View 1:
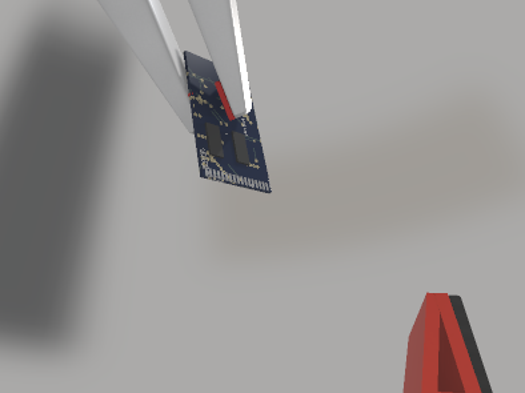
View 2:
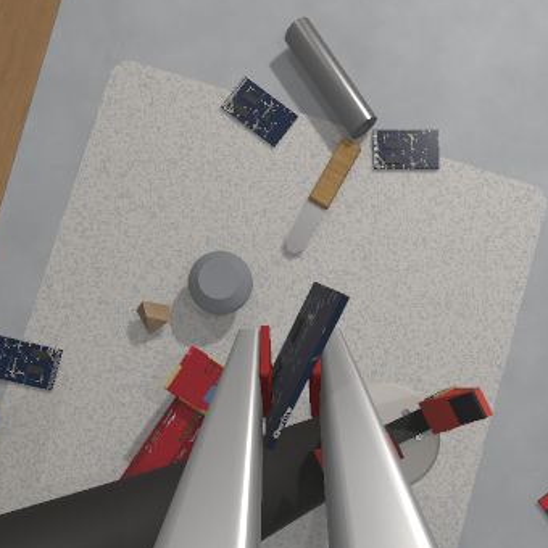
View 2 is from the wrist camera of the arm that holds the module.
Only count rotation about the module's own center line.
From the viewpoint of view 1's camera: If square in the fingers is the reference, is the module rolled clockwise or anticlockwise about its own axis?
anticlockwise
